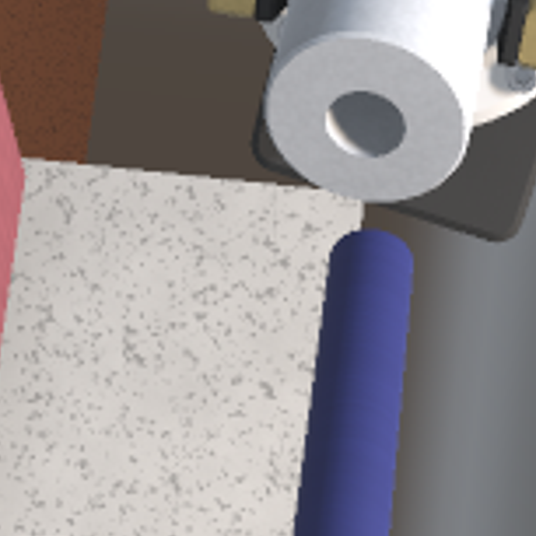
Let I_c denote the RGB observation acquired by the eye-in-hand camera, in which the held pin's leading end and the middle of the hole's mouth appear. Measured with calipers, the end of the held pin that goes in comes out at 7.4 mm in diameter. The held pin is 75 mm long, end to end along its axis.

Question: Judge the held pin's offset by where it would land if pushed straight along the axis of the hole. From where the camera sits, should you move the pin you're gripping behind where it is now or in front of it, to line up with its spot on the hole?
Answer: Behind

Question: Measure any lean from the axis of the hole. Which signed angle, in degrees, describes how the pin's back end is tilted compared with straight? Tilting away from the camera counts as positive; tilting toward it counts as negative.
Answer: -4°

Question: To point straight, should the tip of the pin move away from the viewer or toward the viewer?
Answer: toward

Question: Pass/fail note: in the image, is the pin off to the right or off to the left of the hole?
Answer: Off to the right

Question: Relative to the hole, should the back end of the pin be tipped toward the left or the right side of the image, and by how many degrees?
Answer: Toward the left side, 4 degrees
